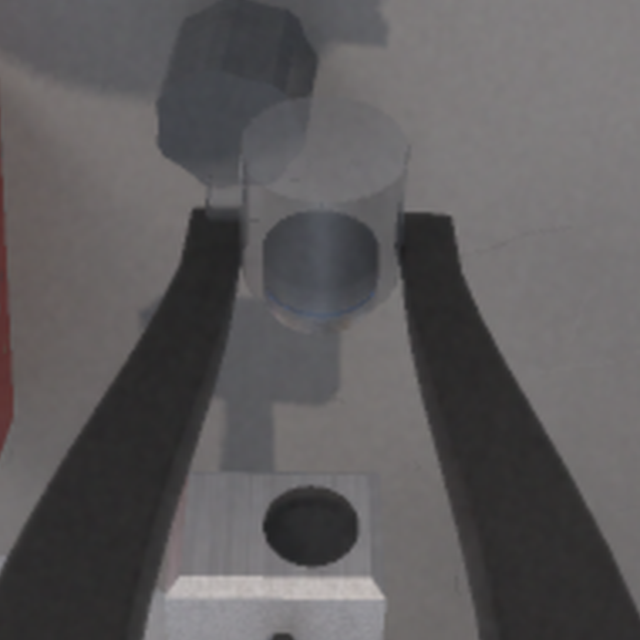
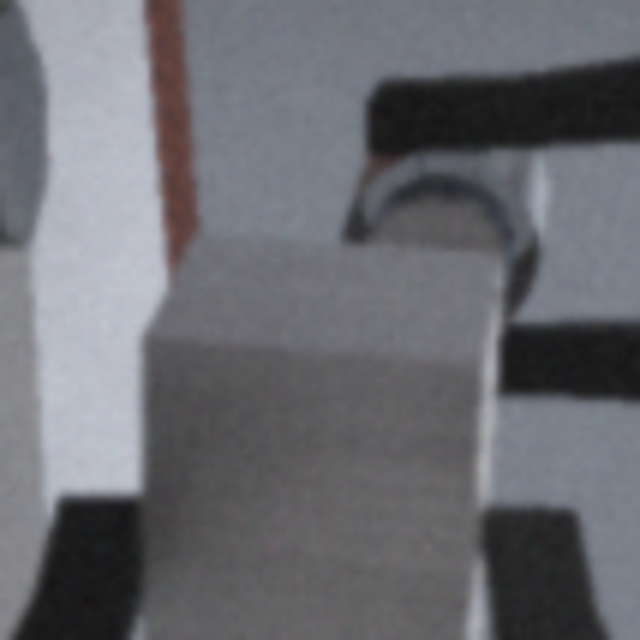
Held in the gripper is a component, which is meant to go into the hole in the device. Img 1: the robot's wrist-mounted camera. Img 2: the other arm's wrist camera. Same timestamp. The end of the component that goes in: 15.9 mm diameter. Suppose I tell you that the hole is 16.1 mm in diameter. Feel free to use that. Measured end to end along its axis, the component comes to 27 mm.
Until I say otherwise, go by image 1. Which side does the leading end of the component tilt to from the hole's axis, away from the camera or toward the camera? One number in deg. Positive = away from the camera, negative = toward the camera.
0

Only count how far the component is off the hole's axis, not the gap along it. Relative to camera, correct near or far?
Far

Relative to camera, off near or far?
Near

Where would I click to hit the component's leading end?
x=319, y=294

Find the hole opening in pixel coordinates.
x=311, y=525

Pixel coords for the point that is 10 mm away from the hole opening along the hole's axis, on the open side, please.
x=312, y=487

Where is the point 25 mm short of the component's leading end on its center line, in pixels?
x=324, y=156

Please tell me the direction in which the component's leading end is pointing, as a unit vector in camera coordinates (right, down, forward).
[-0.02, 0.78, 0.62]

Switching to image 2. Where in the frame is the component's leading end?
x=436, y=269

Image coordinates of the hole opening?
x=343, y=494

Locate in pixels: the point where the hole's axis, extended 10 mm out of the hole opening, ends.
x=356, y=447

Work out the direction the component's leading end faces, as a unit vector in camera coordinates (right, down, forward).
[-0.12, 0.38, -0.92]

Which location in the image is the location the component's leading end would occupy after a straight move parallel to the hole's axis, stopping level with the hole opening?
x=383, y=497

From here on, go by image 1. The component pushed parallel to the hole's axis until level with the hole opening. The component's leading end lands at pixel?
x=311, y=542

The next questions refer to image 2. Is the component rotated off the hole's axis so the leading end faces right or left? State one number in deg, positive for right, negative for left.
0
